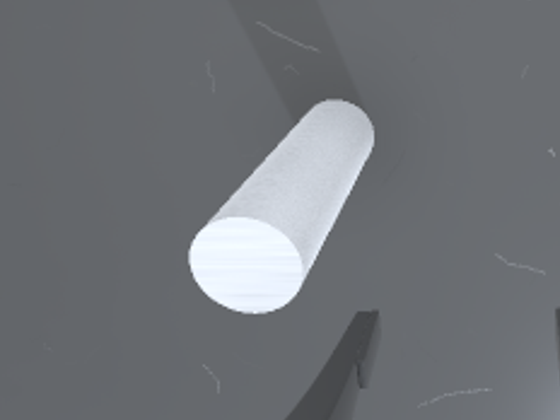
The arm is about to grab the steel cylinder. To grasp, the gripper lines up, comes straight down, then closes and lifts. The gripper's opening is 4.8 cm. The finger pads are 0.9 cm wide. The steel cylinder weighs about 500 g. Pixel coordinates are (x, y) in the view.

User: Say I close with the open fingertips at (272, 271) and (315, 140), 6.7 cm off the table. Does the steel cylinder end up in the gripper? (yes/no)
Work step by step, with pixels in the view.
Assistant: Way in: clear.
The fingers overlap it by 3.6 cm from their tips.
Width at the pads: 2.7 cm
Once gripped, the pads press on it head-on.
Weight: about 500 g
Center of mass: (302, 185), 0.2 cm horizontally from the middle of where it's gripped
The pads can hold that.
Answer: yes
